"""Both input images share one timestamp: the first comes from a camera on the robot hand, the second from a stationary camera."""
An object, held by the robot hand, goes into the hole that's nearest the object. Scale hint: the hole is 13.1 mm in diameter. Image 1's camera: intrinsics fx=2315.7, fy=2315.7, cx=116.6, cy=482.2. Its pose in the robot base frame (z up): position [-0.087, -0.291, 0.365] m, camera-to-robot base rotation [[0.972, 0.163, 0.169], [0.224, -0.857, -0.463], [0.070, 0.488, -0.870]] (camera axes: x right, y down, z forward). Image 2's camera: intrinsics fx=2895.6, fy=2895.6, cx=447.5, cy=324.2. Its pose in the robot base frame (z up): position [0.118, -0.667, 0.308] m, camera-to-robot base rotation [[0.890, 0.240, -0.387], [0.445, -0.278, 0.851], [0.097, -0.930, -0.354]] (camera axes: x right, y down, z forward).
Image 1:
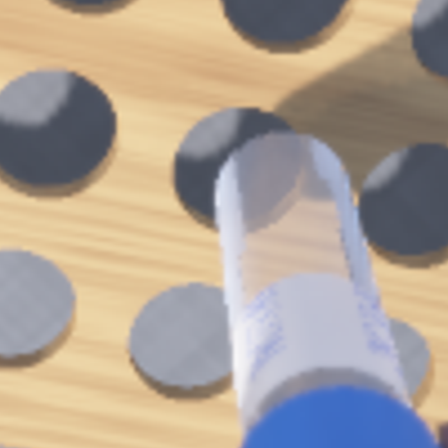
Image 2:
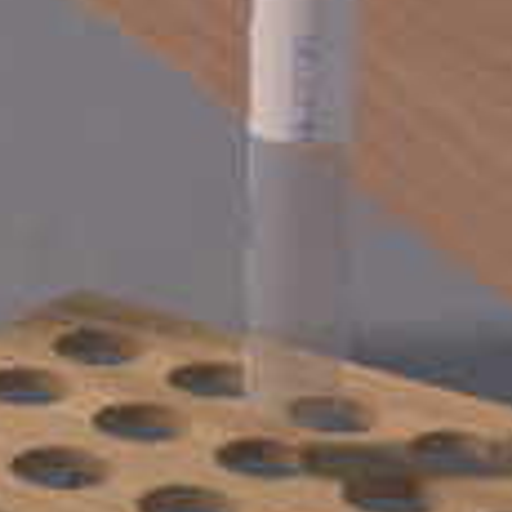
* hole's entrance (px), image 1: [239, 171]
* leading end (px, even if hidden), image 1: [281, 192]
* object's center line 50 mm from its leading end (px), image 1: [324, 416]
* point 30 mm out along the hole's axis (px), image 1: [280, 303]
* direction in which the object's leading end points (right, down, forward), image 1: [0.00, -0.44, 0.90]
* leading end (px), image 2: [293, 414]
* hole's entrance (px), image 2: [264, 458]
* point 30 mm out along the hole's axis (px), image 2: [282, 238]
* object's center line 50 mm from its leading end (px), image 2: [303, 27]
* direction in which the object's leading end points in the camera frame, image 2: [-0.04, 0.96, 0.29]
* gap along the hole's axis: 6.7 mm
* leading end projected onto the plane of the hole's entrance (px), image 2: [289, 461]
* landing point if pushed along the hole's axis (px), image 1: [272, 166]
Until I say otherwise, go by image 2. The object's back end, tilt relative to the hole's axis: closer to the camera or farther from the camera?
farther
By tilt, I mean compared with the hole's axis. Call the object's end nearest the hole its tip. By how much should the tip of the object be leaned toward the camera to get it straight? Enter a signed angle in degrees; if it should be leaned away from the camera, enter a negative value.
-4°
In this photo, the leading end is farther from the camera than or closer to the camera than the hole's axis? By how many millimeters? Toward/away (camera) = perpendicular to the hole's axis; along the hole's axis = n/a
closer, 0.4 mm
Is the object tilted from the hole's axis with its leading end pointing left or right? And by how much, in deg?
right, 3 degrees
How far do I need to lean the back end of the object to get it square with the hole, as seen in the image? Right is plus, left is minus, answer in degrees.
3°
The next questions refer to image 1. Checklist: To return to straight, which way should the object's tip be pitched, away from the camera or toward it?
The tip should be pitched 4° toward the camera.
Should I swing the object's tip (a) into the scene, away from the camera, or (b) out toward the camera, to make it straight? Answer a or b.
b
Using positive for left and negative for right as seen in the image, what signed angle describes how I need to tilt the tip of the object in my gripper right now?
3°
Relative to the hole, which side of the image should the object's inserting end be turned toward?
Left
